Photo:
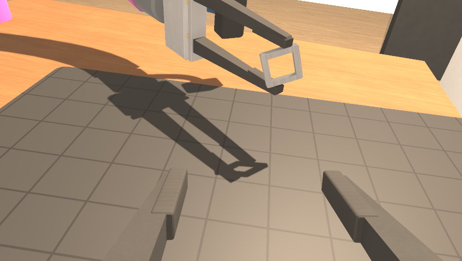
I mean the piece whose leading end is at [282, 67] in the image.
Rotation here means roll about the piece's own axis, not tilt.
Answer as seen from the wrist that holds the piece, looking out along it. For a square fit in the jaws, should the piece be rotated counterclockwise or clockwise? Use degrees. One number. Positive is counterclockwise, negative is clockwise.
18
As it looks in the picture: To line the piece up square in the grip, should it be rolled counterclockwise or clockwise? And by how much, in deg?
18° clockwise
